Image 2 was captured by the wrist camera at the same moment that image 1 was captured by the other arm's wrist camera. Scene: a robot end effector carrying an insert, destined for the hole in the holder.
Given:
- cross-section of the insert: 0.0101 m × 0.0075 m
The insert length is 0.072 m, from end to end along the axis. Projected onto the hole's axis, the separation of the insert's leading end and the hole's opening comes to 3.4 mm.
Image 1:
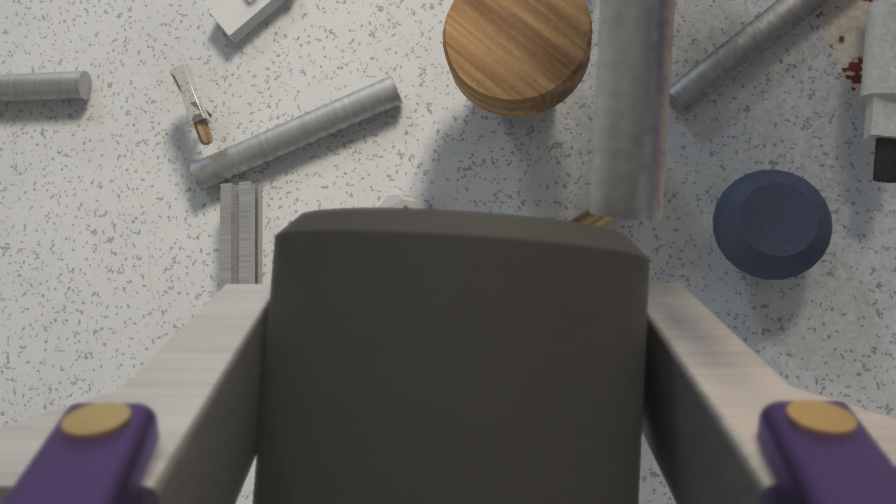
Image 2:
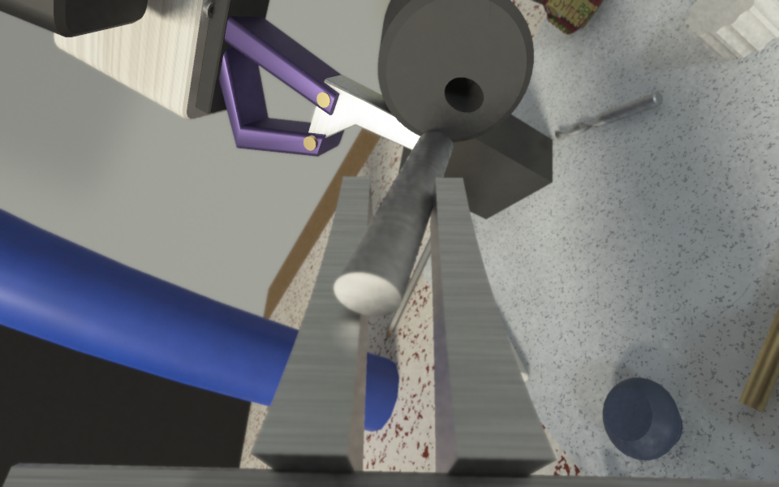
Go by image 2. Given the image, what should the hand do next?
Tilt the insert's back end 9° to the right and 11° further from the camera, pivoting on its tip. Roll it 27° clockwise, as seen from its back end. Shift the insert 10 mm to the right and 10 mm nearer to the camera. Then guide it straight in.
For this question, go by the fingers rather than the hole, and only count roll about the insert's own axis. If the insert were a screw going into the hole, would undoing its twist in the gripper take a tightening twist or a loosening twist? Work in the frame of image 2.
It would take a loosening twist of 5 degrees.
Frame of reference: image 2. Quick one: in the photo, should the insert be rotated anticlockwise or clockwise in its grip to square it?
It should be rotated anticlockwise in its grip.
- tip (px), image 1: [624, 214]
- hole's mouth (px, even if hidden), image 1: [497, 236]
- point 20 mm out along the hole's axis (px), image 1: [508, 71]
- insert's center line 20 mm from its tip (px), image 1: [634, 37]
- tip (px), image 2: [435, 144]
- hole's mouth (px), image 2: [464, 95]
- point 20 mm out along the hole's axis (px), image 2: [473, 125]
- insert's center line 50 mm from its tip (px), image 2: [398, 225]
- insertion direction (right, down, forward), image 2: [0.02, -0.61, 0.79]
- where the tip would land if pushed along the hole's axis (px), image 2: [434, 139]
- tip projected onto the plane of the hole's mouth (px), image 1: [623, 242]
